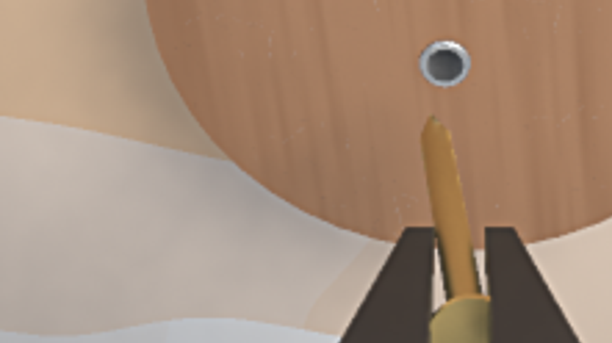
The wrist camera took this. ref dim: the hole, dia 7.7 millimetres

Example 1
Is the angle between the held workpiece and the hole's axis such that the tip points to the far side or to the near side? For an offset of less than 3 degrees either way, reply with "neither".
neither

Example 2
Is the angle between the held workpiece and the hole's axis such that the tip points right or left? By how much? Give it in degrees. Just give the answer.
6.1 degrees left

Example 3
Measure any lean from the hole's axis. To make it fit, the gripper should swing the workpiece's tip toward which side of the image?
Right

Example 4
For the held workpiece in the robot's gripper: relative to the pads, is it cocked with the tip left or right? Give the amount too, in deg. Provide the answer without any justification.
6.2 degrees left

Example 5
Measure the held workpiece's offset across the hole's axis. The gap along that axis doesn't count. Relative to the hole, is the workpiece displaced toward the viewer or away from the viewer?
Away from the viewer

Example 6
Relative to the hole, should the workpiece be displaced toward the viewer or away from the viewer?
Toward the viewer
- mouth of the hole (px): [444, 65]
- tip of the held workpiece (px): [431, 116]
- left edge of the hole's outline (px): [426, 65]
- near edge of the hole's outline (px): [445, 49]
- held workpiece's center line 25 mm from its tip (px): [443, 184]
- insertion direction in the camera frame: [0.00, -0.43, 0.90]
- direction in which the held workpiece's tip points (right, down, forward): [-0.11, -0.41, 0.91]
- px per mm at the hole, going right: 4.9
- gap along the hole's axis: 17.7 mm
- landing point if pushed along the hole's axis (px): [432, 72]
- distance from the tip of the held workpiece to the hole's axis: 2.9 mm
